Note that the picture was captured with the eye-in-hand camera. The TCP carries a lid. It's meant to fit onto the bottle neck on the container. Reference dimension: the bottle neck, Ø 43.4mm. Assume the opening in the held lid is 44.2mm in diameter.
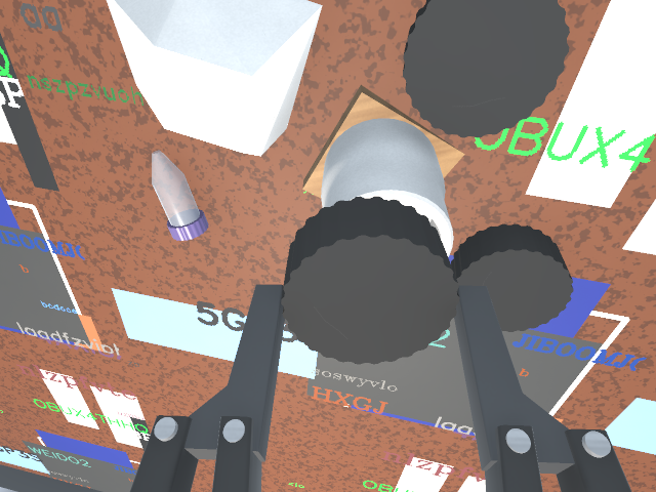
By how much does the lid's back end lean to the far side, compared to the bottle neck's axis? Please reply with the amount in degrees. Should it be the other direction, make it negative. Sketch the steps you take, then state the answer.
If it were straight, the lid would be seen about 43° from end-on
It's seen about 39° from end-on
Its back end leans 43 - 39 = 4° to the near side, so its leading end points to the far side
So: -4

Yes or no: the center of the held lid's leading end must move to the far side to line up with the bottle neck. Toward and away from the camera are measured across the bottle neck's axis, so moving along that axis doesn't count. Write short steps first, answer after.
Leading end at (365, 264), bottle neck at (386, 247)
Gap along the axis ≈ 9.7 mm
Pushed straight on, it lands at (364, 244)
Its miss has a component of 3.9 px to the near side
Scale that way ≈ 2.3 px/mm
Offset = 3.9 / 2.3 = 1.7 mm
So: Yes

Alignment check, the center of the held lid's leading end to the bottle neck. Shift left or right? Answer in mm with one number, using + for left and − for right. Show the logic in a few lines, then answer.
Leading end at (365, 264), bottle neck at (386, 247)
Gap along the axis ≈ 9.7 mm
Pushed straight on, it lands at (364, 244)
Its miss has a component of 21.1 px left
Scale that way ≈ 3.06 px/mm
Offset = 21.1 / 3.06 = 6.9 mm
So: -6.9
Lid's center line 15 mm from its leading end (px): (368, 297)
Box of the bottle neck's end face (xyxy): [323, 194, 451, 290]
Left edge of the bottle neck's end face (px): (323, 250)
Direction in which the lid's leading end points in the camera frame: [0.01, -0.59, 0.81]
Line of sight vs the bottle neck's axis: 41 deg
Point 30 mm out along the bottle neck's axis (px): (391, 319)
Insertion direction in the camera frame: [0.06, -0.65, 0.75]
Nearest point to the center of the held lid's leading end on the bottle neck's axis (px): (387, 267)
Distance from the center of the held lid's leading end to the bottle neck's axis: 7.1 mm
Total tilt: 6 deg
